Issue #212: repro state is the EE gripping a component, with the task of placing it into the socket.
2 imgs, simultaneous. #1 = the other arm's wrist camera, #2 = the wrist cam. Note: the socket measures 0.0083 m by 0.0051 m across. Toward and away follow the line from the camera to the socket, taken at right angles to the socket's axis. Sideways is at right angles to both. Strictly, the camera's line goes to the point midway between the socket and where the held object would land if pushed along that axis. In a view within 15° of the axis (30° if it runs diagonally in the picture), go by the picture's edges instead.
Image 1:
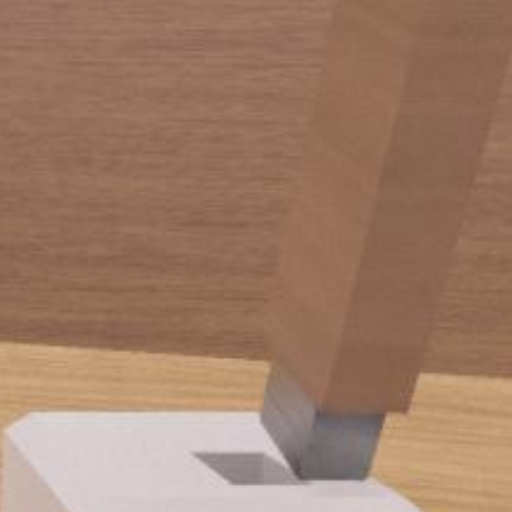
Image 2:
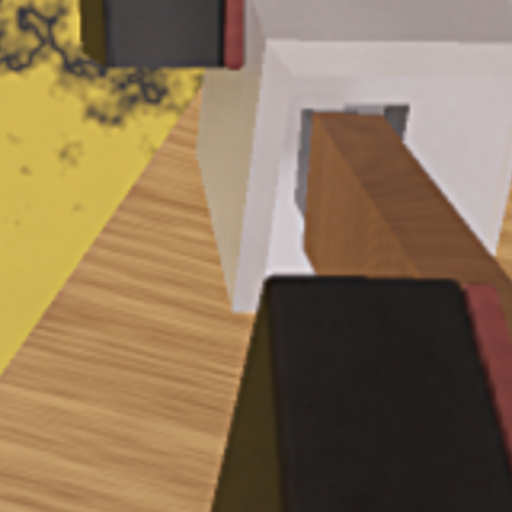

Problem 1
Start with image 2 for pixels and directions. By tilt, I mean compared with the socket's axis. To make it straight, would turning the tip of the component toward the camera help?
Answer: Yes
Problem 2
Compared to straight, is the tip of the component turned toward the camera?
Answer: No
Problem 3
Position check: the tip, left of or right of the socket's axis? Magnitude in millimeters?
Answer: 3.5 mm left
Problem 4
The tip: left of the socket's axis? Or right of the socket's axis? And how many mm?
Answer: 3.5 mm left
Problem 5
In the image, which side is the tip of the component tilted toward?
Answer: Left
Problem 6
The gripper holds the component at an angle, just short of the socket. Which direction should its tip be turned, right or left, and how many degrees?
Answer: Right, 6 degrees
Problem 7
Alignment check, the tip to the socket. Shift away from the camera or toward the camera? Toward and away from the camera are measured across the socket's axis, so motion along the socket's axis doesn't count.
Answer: away
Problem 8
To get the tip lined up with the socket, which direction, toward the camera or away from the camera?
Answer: away
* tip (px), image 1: (310, 450)
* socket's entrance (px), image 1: (248, 468)
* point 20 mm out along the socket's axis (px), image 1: (274, 155)
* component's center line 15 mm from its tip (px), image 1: (365, 233)
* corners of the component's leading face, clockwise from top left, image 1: (258, 421), (322, 422), (367, 482), (297, 481)
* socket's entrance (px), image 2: (370, 148)
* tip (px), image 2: (324, 154)
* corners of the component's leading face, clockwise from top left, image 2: (300, 107), (356, 109), (348, 201), (293, 199)
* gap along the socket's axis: 1.2 mm
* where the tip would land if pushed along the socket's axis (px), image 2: (321, 145)
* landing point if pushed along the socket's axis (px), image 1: (308, 468)
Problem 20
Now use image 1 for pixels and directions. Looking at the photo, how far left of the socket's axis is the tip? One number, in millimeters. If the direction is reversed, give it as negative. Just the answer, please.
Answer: -3.6
